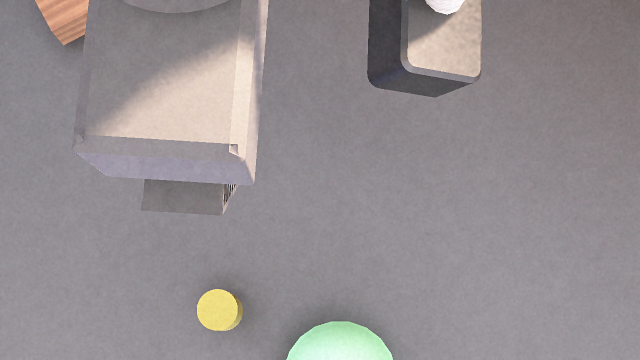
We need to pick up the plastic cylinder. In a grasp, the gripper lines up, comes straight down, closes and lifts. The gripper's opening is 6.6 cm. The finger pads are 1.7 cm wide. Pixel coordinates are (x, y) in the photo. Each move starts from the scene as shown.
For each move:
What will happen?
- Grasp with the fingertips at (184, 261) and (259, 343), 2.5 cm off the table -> It's held firmly, and lifts cleanly.
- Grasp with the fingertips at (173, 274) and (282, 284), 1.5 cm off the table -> A finger catches its edge, and pushes it aside.
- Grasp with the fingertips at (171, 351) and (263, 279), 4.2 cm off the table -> The fingers miss it, and close on air.
